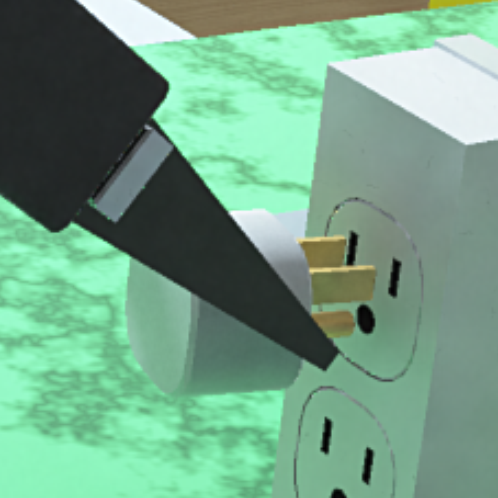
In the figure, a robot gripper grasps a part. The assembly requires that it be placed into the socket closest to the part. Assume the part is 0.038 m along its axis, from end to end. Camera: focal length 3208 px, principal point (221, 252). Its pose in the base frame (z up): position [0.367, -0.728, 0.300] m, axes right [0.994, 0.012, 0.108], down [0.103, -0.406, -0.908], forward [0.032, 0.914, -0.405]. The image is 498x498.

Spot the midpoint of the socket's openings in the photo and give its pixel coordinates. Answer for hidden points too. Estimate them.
(369, 289)

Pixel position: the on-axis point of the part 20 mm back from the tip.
(253, 300)

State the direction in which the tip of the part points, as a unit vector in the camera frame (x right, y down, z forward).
[0.92, -0.06, 0.40]

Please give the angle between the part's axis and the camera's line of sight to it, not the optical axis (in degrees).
64

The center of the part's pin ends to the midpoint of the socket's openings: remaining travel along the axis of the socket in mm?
4 mm

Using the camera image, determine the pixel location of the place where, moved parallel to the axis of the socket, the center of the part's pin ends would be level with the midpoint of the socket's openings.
(373, 290)

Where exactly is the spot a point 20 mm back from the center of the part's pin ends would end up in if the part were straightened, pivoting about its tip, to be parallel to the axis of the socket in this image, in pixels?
(265, 312)

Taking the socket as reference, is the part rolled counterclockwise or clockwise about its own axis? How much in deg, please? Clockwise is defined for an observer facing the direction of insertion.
0°

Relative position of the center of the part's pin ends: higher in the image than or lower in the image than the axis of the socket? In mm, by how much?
0 mm

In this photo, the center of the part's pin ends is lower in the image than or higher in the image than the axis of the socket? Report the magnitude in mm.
0 mm

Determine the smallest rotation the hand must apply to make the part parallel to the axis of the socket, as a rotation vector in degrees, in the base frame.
[0, -1, 12]

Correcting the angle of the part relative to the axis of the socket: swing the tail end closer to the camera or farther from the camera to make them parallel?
closer

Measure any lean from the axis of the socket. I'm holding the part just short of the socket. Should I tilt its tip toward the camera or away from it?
Away from the camera.

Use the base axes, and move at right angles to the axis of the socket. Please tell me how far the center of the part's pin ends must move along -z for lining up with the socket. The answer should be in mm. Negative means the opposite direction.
0

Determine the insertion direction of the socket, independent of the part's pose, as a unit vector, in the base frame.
[0.81, 0.58, 0.00]

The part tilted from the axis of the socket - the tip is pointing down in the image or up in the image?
down

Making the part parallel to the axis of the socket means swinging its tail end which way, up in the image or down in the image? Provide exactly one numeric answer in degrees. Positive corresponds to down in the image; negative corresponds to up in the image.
7
